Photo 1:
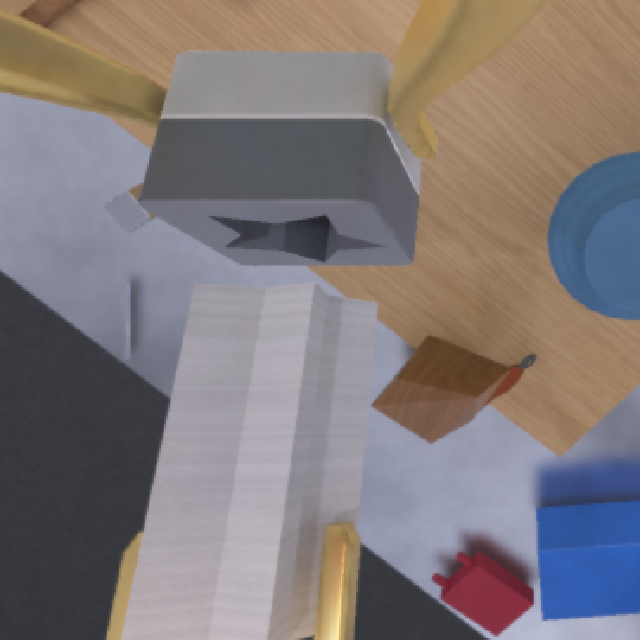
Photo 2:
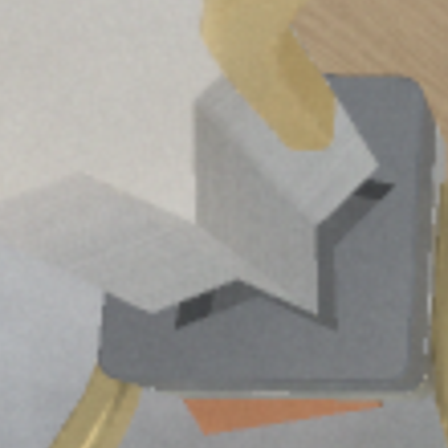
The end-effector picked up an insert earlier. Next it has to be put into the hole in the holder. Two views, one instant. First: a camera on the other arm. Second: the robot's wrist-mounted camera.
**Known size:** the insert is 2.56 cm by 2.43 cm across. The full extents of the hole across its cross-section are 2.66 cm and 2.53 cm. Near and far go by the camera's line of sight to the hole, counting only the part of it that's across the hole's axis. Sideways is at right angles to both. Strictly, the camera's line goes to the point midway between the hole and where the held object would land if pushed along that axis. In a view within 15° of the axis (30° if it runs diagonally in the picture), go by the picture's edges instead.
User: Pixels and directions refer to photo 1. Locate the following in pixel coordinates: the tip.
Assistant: [285, 298]
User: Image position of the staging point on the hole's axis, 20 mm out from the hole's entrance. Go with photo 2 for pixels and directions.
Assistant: [212, 178]
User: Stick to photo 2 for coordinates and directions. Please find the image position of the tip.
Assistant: [243, 203]
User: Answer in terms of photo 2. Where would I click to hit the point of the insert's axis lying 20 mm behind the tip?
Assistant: [184, 150]
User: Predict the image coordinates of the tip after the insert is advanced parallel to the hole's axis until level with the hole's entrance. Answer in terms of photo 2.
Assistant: [265, 222]
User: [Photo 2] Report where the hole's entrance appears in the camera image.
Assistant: [264, 222]
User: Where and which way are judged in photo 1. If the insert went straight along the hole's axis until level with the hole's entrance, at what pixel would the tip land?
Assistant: [295, 239]
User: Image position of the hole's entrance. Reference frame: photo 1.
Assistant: [296, 239]
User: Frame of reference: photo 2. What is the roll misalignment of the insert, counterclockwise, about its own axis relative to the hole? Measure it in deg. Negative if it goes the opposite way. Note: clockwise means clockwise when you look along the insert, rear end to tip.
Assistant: 0
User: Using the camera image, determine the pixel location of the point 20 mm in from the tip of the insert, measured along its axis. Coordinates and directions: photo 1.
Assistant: [264, 443]
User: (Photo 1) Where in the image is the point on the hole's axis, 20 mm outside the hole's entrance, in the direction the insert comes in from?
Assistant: [275, 373]
